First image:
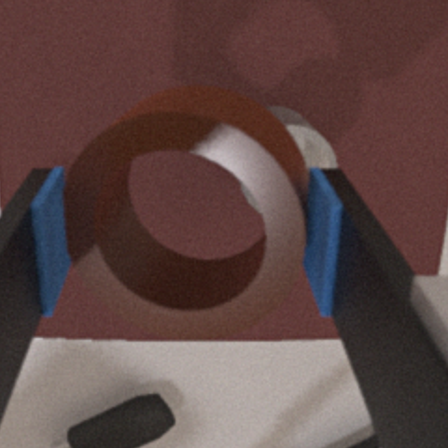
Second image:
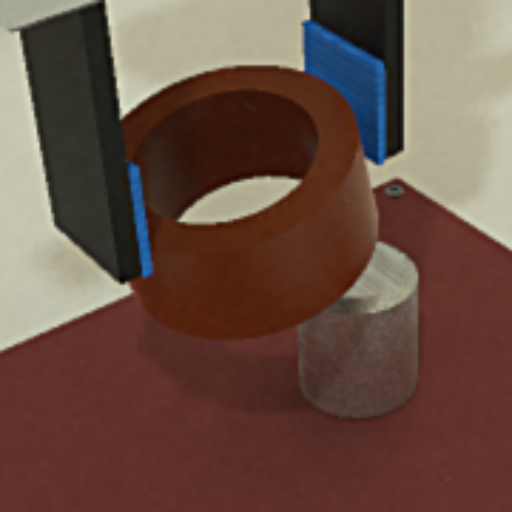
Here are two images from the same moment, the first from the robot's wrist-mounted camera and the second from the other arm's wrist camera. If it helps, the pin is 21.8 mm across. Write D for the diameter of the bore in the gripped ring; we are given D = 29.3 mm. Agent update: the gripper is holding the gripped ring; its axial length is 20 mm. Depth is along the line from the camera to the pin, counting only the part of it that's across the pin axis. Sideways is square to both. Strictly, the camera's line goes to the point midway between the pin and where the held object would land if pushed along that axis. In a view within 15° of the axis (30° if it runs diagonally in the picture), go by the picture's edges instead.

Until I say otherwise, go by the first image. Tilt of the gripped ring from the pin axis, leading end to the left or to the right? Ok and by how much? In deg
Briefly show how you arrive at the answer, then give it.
Leading end at [201, 191]
10 mm back along its center line: [190, 212]
If it were straight, that would be at [204, 208]
The difference has a component of 14.4 px to the left
At about 5.62 px/mm, that's 14.4 / 5.62 = 2.6 mm
Its tail end leans asin(2.6 / 10) = 15° that way, so its leading end points to the right
Answer: Right, 15 degrees

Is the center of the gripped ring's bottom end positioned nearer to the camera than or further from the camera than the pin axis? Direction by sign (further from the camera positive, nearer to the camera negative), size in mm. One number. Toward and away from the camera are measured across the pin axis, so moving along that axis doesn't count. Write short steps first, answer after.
The first image: leading end at [201, 191], pin at [290, 176]
The second image: leading end at [252, 240], pin at [355, 267]
Let g be the gap along the axis, d the offset away from the first image's camera, and s the offset to the right in the first image
s ≈ -17.9 mm
In the first image it looks -6.8 mm out along the axis: 0.34 g + 0.92 d + 0.18 s = -6.8
In the second image it looks 4.9 mm out along the axis: 0.81 g - 0.28 d + 0.51 s = 4.9
Solving: g = 14.2 mm, d = -9.1 mm
Answer: -9.1
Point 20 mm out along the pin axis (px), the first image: [310, 207]
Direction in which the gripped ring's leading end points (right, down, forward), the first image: [0.22, -0.33, 0.92]
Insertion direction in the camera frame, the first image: [-0.03, -0.27, 0.96]
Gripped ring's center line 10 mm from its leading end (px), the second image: [238, 197]
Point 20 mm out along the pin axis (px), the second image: [352, 170]
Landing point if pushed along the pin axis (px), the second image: [258, 309]
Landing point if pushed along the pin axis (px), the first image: [198, 171]

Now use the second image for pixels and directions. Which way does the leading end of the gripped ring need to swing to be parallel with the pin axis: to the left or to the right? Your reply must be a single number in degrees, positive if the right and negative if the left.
-9

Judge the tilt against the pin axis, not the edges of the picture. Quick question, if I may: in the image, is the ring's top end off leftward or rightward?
It is off 9° leftward.
